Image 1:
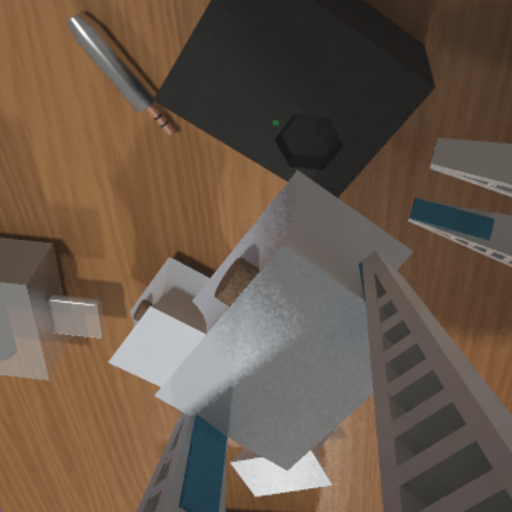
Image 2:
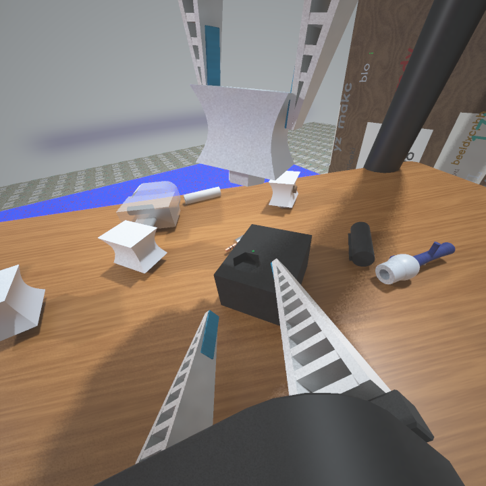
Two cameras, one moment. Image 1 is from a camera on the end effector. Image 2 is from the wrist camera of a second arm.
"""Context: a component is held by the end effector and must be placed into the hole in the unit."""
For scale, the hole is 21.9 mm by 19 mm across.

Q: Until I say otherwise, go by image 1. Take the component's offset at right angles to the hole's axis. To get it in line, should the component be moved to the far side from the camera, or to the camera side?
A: To the far side from the camera, 4.0 mm.
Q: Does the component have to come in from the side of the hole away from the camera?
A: No
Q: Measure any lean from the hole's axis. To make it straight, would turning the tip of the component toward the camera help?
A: Yes
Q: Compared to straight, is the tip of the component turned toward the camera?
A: No
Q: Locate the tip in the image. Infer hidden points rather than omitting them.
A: (301, 257)
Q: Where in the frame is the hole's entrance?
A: (308, 143)
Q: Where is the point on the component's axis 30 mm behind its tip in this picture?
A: (289, 340)
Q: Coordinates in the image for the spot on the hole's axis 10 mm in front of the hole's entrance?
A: (306, 159)
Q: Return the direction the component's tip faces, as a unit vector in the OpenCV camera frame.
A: [0.08, -0.46, 0.88]
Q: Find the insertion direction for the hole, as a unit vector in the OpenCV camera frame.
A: [0.07, -0.58, 0.81]
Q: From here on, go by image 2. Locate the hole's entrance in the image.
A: (246, 261)
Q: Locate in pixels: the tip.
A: (246, 179)
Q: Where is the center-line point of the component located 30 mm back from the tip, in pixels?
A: (250, 112)
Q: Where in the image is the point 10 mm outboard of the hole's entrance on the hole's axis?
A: (245, 251)
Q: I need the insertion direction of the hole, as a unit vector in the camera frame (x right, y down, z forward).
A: [0.07, 0.77, 0.64]
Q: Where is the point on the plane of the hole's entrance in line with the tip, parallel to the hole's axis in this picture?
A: (252, 262)
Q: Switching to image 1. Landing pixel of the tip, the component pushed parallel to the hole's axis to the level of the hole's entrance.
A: (315, 132)
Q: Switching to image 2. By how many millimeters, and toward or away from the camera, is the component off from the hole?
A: 1.6 mm toward the camera.
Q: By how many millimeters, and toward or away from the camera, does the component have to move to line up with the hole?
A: 1.6 mm away from the camera.
